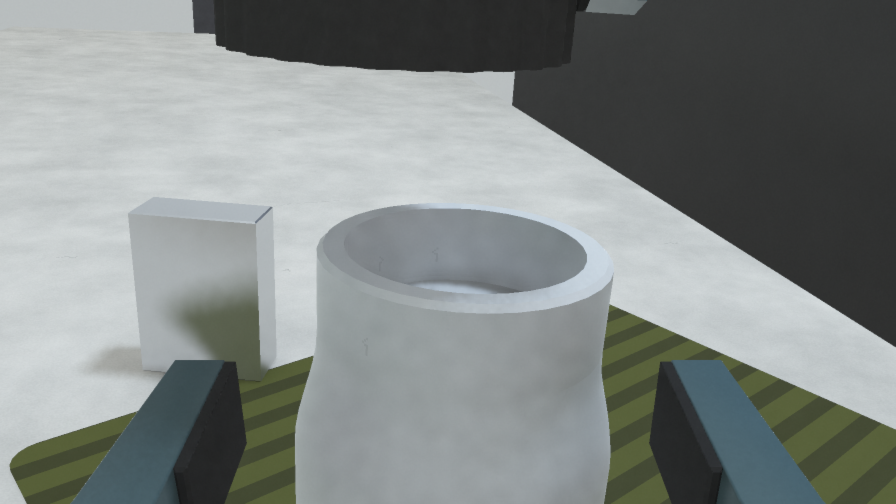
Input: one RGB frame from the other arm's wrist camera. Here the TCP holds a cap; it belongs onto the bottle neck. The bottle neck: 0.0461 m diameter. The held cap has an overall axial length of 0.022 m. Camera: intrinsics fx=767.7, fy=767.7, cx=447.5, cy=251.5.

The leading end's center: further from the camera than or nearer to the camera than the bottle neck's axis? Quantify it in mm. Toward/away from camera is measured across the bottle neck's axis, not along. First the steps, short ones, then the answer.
Leading end at (396, 47), bottle neck at (465, 244)
Gap along the axis ≈ 29.1 mm
Pushed straight on, it lands at (390, 236)
Its miss has a component of 4.9 px further from the camera
Scale that way ≈ 2.15 px/mm
Offset = 4.9 / 2.15 = 2.3 mm
=> further, 2.3 mm
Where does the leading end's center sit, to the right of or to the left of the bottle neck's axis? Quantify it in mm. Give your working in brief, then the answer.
Leading end at (396, 47), bottle neck at (465, 244)
Gap along the axis ≈ 29.1 mm
Pushed straight on, it lands at (390, 236)
Its miss has a component of 75.5 px to the left
Scale that way ≈ 6.35 px/mm
Offset = 75.5 / 6.35 = 11.9 mm
=> left, 11.9 mm
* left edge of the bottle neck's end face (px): (324, 237)
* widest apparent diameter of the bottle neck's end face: 286 px
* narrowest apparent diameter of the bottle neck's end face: 99 px
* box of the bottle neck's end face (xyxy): [322, 203, 608, 304]
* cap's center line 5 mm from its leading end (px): (397, 12)
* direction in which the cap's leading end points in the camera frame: [-0.06, 0.94, 0.35]
